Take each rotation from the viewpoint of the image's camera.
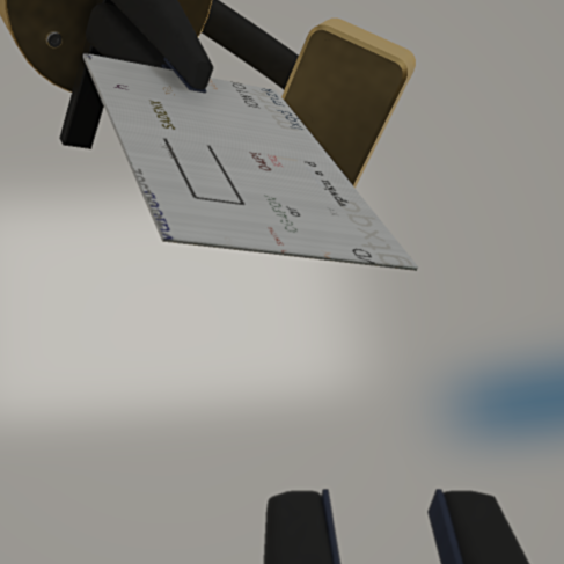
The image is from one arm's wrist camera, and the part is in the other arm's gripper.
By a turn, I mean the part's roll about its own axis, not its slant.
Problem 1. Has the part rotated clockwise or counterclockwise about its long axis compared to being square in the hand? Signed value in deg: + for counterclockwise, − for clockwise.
3

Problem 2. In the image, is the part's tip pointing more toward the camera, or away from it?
toward
